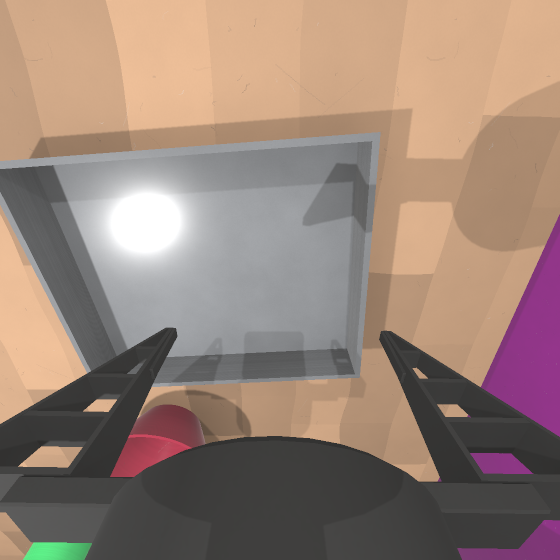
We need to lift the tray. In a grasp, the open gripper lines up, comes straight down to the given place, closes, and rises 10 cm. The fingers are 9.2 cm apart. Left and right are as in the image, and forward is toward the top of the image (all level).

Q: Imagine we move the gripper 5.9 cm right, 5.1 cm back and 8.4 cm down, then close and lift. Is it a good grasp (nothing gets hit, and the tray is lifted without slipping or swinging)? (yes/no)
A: yes

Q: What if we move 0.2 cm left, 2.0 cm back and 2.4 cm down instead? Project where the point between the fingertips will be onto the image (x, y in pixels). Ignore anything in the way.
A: [275, 335]

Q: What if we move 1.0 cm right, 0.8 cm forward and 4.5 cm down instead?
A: [296, 273]

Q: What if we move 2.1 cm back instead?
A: [278, 368]

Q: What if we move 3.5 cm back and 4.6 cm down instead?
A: [279, 332]

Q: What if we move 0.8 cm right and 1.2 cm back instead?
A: [295, 353]

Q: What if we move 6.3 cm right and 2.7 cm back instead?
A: [405, 377]

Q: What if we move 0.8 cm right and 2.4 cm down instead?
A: [294, 305]
